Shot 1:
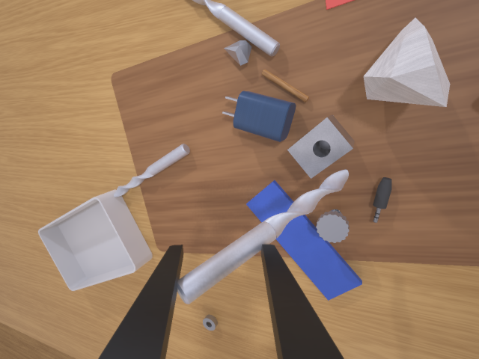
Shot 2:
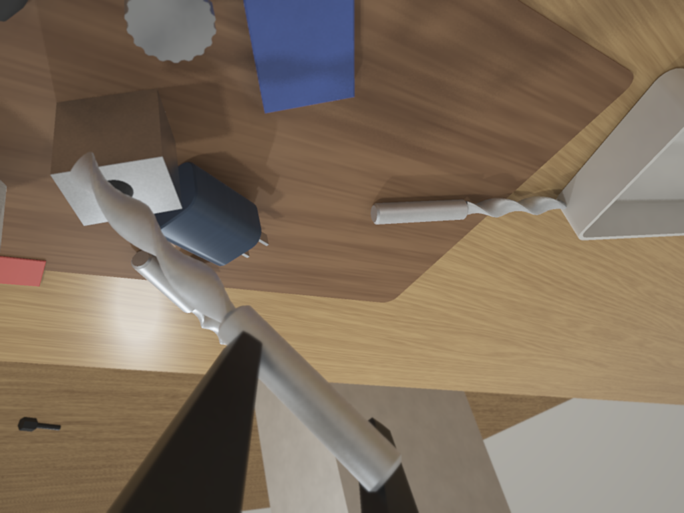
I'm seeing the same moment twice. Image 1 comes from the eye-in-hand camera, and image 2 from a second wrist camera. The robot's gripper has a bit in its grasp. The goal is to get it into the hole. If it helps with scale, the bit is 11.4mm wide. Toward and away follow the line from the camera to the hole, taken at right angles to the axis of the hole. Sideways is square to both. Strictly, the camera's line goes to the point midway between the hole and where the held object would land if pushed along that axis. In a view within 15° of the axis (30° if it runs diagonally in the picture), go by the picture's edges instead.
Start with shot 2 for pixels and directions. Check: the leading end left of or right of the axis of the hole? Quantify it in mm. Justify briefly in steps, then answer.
Leading end at (81, 166), hole at (115, 191)
Gap along the axis ≈ 9.8 mm
Pushed straight in, it lands at (82, 144)
Its miss has a component of 33.9 px left
Scale that way ≈ 3.39 px/mm
Offset = 33.9 / 3.39 = 10.0 mm
Final answer: Left, 10.0 mm
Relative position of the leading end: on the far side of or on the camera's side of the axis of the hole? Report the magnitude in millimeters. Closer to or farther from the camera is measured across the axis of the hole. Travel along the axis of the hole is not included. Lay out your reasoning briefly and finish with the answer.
Leading end at (81, 166), hole at (115, 191)
Gap along the axis ≈ 9.8 mm
Pushed straight in, it lands at (82, 144)
Its miss has a component of 44.8 px towards the camera
Scale that way ≈ 2.17 px/mm
Offset = 44.8 / 2.17 = 20.6 mm
Final answer: Camera's side, 20.6 mm
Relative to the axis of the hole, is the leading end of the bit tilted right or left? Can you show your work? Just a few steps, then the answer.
Leading end at (81, 166)
50 mm back along its center line: (189, 275)
If it were straight, that would be at (74, 312)
The difference has a component of 114.1 px right
At about 4.15 px/mm, that's 114.1 / 4.15 = 27.5 mm
Its back end leans asin(27.5 / 50) = 33° that way, so its leading end points left
Final answer: Left
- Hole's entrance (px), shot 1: (321, 148)
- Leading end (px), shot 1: (344, 176)
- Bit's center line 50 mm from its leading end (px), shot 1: (292, 213)
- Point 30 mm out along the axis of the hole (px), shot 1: (314, 157)
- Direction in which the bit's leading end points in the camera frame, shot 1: [0.77, -0.43, 0.47]
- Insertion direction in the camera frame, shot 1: [0.40, -0.27, 0.88]
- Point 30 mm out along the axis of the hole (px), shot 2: (115, 262)
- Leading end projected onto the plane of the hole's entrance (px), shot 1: (345, 172)
